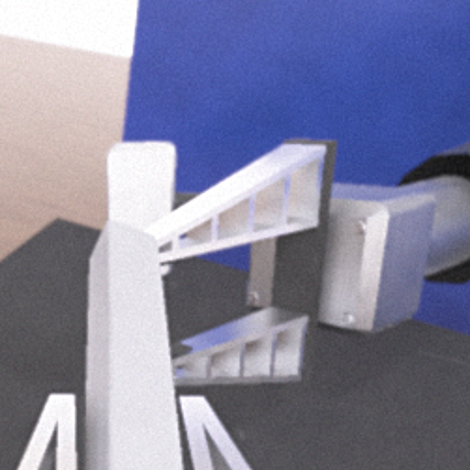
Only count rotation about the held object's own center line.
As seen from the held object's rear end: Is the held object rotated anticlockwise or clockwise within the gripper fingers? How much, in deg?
Clockwise, 19°
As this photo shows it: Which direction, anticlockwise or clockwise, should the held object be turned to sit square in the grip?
Anticlockwise
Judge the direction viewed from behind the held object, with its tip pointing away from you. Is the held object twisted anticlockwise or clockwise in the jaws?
Clockwise
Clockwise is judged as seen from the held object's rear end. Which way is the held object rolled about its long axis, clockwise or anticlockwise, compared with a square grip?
Clockwise
